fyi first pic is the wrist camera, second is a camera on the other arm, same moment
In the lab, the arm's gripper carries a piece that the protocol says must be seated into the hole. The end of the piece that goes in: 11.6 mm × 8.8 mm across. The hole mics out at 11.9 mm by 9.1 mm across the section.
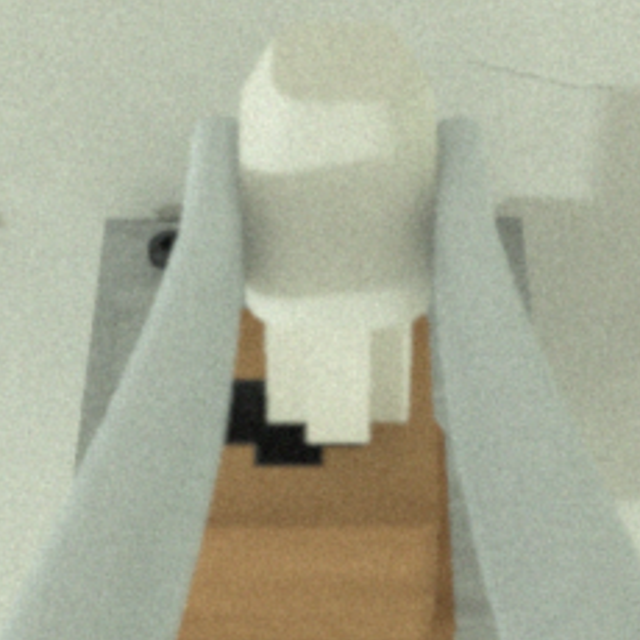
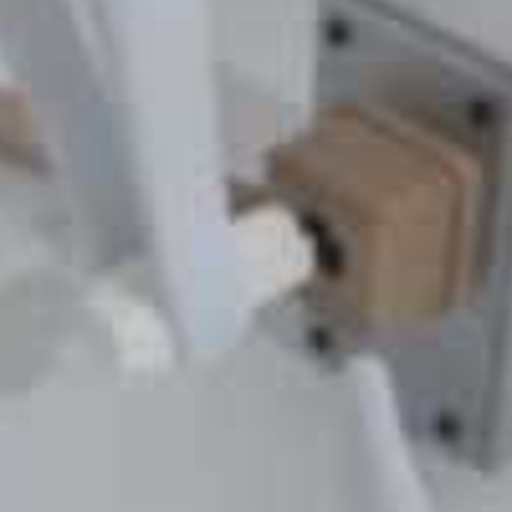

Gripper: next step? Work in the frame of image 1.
Move the piece 4.2 mm to the left. Then push it straight in.
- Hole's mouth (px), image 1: (289, 411)
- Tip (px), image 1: (338, 392)
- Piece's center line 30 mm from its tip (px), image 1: (338, 127)
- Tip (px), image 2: (286, 241)
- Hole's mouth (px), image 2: (315, 246)
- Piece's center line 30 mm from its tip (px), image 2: (134, 320)
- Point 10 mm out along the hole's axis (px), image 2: (266, 272)
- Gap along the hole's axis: 2.1 mm
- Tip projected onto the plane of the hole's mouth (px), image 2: (297, 235)
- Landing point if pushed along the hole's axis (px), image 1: (338, 409)
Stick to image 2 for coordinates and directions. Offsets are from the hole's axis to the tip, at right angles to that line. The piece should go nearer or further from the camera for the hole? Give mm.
Nearer, 3.1 mm.
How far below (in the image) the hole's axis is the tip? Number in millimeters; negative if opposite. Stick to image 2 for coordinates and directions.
-2.8
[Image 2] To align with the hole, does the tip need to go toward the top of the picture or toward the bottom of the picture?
Down
